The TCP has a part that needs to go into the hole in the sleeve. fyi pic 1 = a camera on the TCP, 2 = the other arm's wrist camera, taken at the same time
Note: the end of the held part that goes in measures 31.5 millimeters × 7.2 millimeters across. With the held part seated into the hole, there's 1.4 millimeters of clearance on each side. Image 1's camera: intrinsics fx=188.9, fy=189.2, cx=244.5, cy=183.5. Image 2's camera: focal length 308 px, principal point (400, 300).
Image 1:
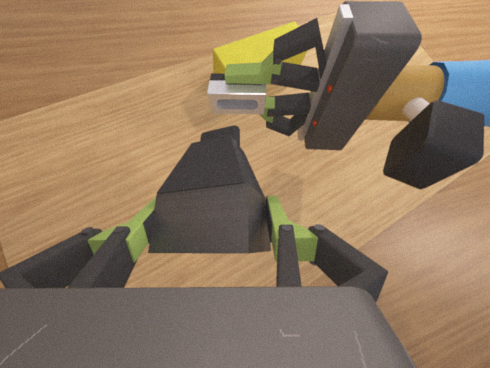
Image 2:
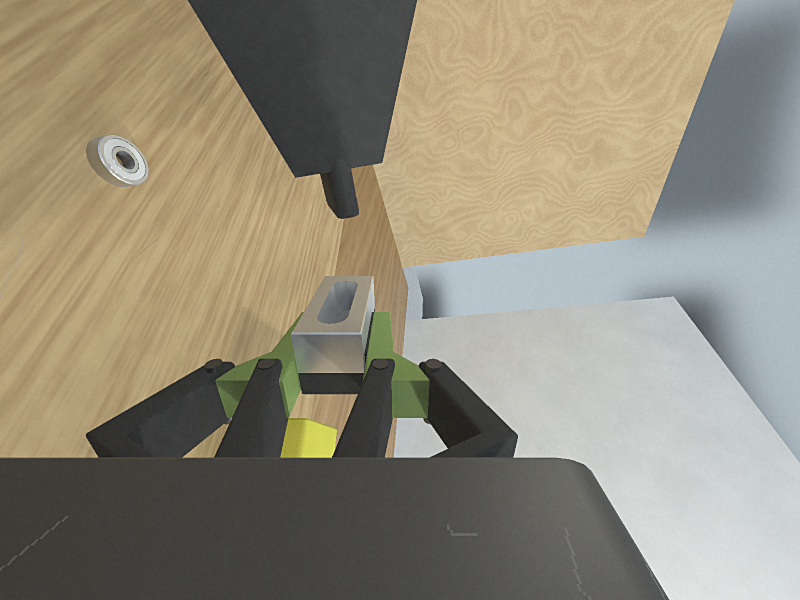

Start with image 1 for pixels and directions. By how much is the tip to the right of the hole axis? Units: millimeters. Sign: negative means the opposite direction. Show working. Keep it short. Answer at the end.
Tip at (219, 131), hole at (237, 104)
Gap along the axis ≈ 29.5 mm
Pushed straight in, it lands at (223, 102)
Its miss has a component of 13.9 px to the left
Scale that way ≈ 1.24 px/mm
Offset = 13.9 / 1.24 = 11.2 mm
Final answer: -11.2
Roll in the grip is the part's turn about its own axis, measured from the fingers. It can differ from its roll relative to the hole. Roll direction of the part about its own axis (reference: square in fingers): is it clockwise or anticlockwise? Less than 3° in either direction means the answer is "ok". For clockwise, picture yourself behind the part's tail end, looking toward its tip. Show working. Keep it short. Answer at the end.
Across its tip, its midline runs from (202, 135) to (238, 127)
Square in the fingers, that would run from (200, 131) to (239, 131)
So it's rolled about 19° anticlockwise
Final answer: Anticlockwise
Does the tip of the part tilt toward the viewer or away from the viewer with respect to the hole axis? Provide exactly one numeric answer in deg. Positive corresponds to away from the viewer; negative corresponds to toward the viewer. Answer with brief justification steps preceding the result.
If it were straight, the part would be seen about 50° from end-on
It's seen about 56° from end-on
Its tail end leans 56 - 50 = 6° away from the viewer, so its tip points toward the viewer
Final answer: -6
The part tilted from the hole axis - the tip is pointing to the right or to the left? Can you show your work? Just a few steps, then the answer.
Tip at (219, 131)
50 mm back along its center line: (217, 197)
If it were straight, that would be at (211, 193)
The difference has a component of 5.6 px to the right
At about 1.57 px/mm, that's 5.6 / 1.57 = 3.6 mm
Its tail end leans asin(3.6 / 50) = 4° that way, so its tip points to the left
Final answer: Left
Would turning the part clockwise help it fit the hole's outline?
Yes.
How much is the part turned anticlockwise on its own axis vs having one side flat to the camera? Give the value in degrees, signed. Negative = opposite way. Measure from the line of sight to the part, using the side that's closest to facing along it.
29
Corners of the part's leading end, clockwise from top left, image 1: (200, 133), (236, 124), (240, 129), (205, 137)
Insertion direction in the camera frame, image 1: [0.04, -0.90, 0.43]
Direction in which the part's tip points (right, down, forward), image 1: [-0.01, -0.95, 0.31]
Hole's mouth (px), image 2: (339, 299)
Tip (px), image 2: (342, 209)
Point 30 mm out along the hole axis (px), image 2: (331, 213)
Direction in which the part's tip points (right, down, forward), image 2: [0.13, 0.87, 0.48]
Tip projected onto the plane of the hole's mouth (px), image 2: (348, 286)
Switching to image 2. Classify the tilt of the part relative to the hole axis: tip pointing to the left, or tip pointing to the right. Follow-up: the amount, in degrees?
Right, 8°
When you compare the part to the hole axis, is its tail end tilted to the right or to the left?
Left
